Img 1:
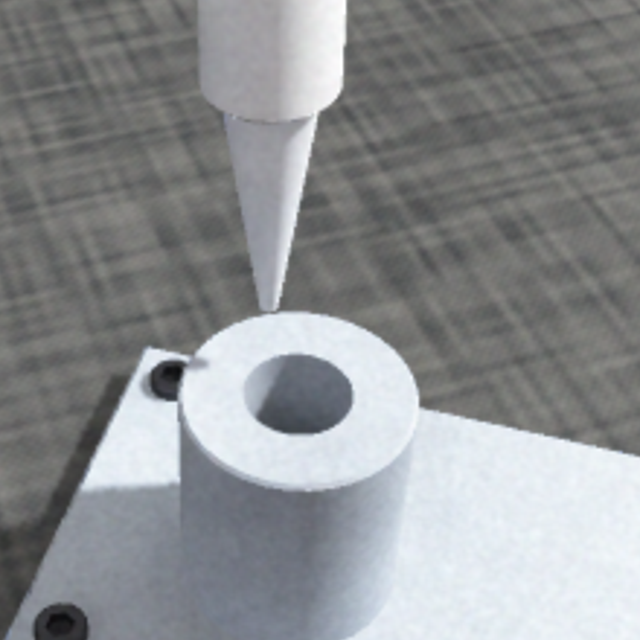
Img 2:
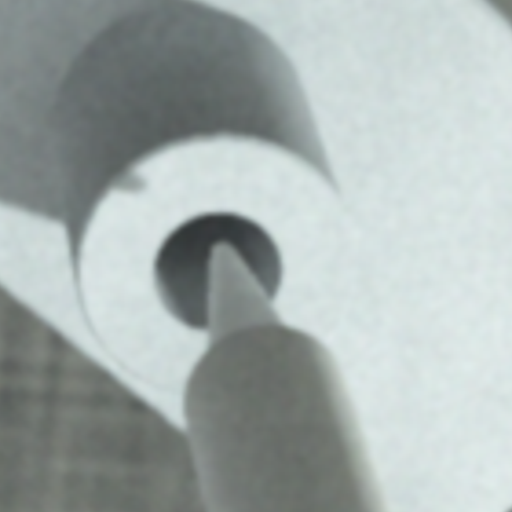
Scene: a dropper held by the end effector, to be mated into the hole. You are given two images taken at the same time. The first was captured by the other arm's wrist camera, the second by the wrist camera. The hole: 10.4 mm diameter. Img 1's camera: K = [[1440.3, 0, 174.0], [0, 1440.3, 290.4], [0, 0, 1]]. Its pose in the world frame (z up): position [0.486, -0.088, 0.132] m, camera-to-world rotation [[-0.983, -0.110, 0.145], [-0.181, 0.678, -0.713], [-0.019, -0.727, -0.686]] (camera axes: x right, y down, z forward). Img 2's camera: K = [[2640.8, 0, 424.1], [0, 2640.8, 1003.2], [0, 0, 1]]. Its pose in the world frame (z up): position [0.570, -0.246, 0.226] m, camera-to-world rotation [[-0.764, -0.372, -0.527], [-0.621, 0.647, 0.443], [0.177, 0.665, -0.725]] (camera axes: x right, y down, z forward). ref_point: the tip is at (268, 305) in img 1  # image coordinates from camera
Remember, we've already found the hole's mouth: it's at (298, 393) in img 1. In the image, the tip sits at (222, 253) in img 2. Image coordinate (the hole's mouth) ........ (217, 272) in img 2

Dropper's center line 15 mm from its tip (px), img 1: (269, 176)
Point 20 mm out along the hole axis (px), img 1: (307, 232)
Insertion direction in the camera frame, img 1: [0.02, 0.73, 0.69]
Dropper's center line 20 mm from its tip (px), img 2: (257, 372)
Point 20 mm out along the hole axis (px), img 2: (250, 398)
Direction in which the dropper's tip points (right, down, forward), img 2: [-0.18, -0.63, 0.75]
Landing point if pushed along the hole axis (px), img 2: (211, 211)
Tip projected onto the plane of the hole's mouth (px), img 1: (266, 359)

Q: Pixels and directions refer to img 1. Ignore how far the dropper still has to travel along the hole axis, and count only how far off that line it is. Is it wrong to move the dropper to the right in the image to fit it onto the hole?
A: No

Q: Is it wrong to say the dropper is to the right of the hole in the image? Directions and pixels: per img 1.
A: Yes

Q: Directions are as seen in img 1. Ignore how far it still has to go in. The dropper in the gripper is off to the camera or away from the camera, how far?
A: Away from the camera, 4 mm.

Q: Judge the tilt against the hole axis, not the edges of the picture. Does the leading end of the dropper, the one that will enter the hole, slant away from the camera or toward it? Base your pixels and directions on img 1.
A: toward

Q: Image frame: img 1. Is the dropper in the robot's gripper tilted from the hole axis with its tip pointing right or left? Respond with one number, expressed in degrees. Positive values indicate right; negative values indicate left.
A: 1
